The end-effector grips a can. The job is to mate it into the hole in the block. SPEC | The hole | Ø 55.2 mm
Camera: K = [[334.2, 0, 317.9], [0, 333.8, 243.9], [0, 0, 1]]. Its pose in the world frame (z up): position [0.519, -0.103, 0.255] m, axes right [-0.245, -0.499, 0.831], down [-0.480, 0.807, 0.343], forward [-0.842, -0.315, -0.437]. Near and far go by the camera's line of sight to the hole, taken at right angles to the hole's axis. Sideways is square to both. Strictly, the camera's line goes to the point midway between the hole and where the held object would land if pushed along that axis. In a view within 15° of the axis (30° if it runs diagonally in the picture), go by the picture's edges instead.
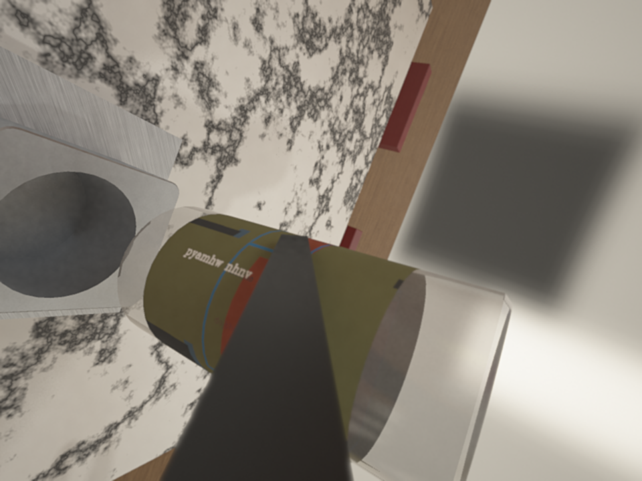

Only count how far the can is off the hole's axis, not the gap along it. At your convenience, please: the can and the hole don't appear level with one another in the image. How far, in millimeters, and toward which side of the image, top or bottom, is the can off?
Toward the top, 12 mm
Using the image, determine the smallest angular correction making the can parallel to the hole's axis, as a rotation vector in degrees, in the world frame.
[-4, -5, 0]
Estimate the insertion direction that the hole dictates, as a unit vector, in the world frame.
[0.00, 0.00, -1.00]
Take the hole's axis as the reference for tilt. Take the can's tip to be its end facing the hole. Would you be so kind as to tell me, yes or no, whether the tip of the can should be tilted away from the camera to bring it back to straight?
No
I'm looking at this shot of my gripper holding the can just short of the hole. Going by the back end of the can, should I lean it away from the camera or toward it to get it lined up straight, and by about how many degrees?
Away from the camera, 5.3°
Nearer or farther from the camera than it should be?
farther
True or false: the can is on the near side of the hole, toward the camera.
False
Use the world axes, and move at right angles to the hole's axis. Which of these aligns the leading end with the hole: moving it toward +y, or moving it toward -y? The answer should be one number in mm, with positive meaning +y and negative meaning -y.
12
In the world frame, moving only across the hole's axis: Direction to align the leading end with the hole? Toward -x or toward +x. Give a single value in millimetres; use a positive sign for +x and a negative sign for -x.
17
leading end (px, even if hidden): (181, 269)
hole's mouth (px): (72, 237)
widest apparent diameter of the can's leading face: 125 px
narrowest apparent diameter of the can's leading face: 96 px
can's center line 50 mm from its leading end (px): (273, 309)
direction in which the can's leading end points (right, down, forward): [-0.84, -0.24, 0.49]
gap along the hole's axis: 43 mm
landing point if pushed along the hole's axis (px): (122, 235)
